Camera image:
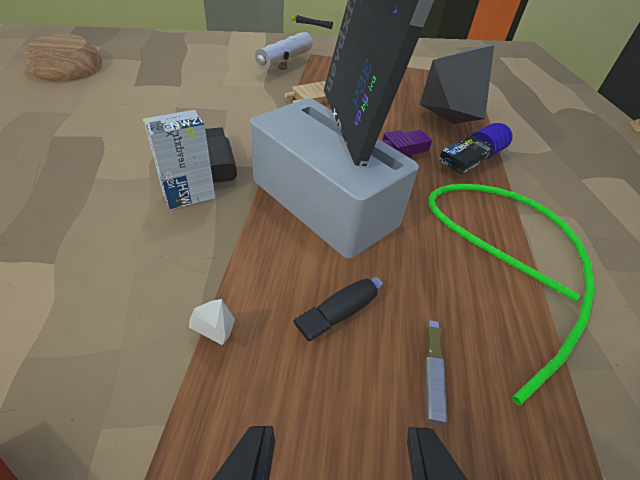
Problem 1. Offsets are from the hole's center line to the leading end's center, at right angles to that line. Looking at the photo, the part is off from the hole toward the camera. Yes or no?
No
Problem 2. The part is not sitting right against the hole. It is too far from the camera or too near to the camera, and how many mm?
Too far from the camera, by 4 mm.
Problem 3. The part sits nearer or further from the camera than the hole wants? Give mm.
Further, 4 mm.
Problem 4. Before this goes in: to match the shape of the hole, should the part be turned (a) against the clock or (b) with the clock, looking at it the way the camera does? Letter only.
a
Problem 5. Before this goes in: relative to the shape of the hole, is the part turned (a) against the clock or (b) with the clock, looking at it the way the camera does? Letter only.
b
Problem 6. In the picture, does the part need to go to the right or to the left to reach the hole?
It needs to go to the right.
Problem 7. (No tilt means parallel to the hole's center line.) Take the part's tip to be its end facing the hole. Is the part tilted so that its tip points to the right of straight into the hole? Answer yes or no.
no
